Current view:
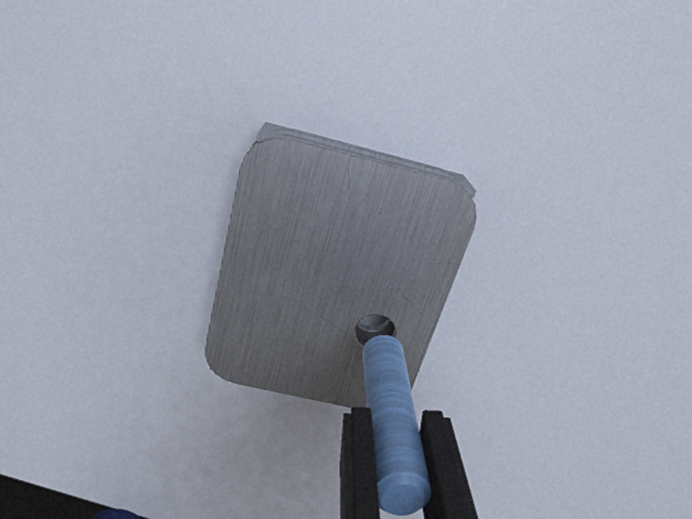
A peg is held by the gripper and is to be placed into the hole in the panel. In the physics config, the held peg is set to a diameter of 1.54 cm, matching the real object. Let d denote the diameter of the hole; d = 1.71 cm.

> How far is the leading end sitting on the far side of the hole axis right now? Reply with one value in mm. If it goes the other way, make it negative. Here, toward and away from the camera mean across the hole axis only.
-8
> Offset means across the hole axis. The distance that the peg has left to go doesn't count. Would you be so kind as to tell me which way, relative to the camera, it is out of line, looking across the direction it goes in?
Toward the camera
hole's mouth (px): [375, 332]
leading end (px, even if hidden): [382, 349]
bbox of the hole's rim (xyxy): [355, 315, 394, 349]
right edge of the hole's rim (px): [394, 330]
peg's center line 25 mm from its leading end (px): [388, 390]
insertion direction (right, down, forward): [-0.01, -0.41, 0.91]
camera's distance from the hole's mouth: 23.6 cm
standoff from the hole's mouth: 25 mm
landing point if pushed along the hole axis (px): [378, 316]
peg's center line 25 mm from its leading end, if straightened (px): [387, 390]
